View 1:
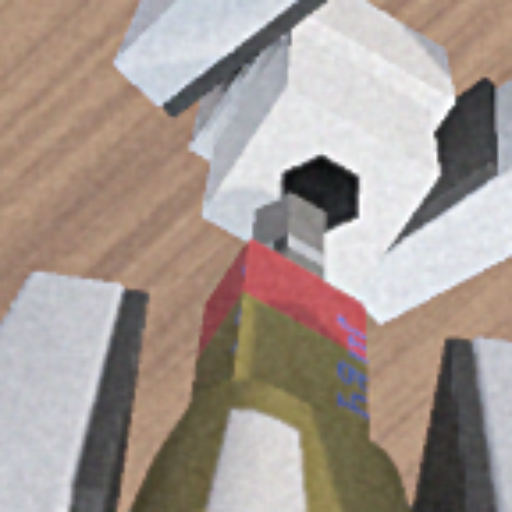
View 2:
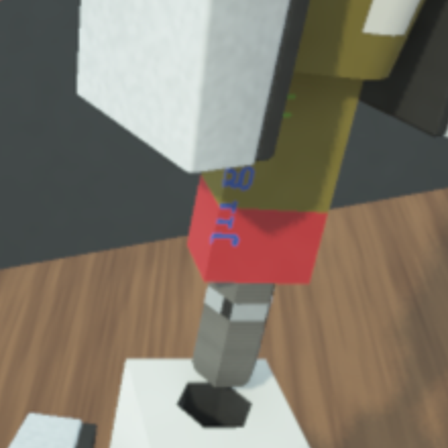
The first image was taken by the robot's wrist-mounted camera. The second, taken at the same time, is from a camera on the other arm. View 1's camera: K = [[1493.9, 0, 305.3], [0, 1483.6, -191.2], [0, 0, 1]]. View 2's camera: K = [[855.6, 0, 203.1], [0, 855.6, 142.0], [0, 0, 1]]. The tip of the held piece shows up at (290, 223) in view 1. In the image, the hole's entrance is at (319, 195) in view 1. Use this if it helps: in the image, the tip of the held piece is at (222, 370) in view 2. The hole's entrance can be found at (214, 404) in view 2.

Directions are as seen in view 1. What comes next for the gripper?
Move the held piece 2.1 mm right and 1.6 mm closer to the camera. Then guide it straight in.
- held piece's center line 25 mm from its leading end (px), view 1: (276, 438)
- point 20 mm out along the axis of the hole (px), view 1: (315, 349)
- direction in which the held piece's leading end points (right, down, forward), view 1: [0.02, -0.22, 0.97]
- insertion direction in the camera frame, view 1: [0.02, -0.22, 0.97]
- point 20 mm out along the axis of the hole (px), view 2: (263, 194)
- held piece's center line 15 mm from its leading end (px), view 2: (257, 219)
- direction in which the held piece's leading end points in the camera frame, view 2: [-0.18, 0.92, 0.36]
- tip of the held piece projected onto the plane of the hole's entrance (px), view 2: (219, 385)
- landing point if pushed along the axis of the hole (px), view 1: (290, 213)

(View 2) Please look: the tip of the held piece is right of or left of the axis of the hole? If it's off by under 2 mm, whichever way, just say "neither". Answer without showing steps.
neither
